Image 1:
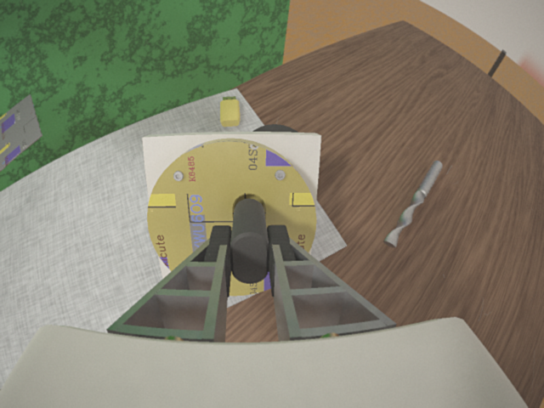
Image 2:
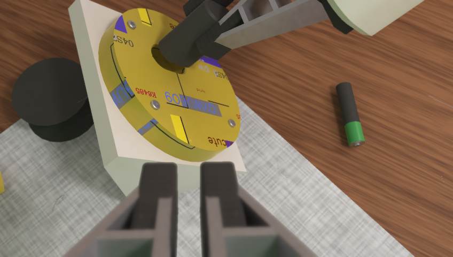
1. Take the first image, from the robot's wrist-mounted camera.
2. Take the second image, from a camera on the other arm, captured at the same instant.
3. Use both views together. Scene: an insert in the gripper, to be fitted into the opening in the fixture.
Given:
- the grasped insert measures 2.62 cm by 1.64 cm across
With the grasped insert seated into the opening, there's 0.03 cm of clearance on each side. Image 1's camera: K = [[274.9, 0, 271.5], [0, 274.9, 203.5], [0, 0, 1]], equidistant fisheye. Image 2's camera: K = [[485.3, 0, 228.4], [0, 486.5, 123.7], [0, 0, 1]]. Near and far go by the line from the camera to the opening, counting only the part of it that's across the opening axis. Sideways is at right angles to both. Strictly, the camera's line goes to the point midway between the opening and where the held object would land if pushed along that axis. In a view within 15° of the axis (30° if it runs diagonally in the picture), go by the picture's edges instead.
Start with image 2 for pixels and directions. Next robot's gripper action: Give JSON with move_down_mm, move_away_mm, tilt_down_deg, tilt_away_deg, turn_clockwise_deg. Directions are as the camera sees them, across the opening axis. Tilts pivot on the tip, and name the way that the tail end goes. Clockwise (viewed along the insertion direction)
{"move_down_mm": 0.1, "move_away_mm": 0.1, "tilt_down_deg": 0, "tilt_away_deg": 0, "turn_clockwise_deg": 0}
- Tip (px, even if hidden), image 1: (249,220)
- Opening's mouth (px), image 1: (249,217)
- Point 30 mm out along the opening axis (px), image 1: (249,243)
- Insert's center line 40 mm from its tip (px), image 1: (249,260)
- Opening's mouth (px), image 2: (169,59)
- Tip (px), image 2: (174,55)
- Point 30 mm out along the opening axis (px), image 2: (204,29)
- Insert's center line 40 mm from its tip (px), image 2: (222,13)
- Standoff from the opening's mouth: 4 mm
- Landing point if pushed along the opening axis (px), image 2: (169,59)
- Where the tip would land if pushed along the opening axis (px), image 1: (249,216)
